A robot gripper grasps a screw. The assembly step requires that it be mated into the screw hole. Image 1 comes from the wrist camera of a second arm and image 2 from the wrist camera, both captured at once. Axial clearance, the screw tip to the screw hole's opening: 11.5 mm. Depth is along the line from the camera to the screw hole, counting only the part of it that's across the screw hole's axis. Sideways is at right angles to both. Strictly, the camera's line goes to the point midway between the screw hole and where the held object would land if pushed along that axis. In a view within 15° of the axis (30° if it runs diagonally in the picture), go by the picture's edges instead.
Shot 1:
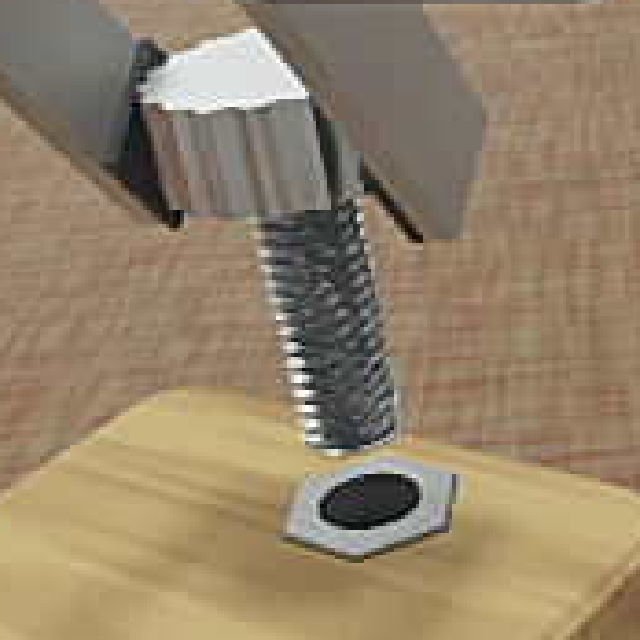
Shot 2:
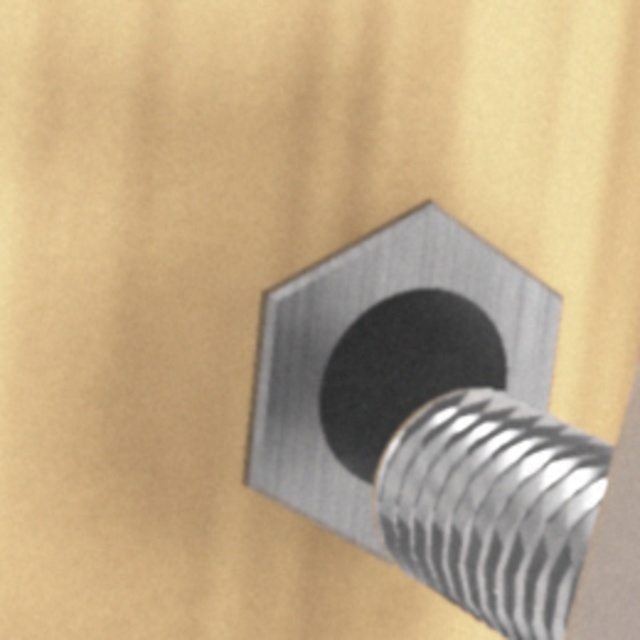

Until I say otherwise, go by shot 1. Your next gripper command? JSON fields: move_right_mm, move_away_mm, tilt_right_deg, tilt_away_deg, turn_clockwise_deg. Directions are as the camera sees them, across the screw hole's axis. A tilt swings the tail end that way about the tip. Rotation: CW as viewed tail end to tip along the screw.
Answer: {"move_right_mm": 0.4, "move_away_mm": 3.8, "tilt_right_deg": 1, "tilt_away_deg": -1, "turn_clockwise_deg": 0}
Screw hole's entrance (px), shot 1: (369, 500)
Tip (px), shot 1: (353, 434)
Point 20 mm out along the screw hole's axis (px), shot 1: (341, 354)
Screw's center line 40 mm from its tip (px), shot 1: (281, 97)
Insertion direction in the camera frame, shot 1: [0.15, 0.81, 0.57]
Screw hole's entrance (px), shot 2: (416, 389)
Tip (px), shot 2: (461, 484)
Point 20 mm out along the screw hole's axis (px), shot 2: (590, 488)
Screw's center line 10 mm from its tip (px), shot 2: (553, 537)
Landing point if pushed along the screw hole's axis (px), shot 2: (368, 427)
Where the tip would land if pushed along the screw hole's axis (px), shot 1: (369, 516)
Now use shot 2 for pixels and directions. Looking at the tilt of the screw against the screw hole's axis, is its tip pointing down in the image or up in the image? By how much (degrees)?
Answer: Down, 1 degree
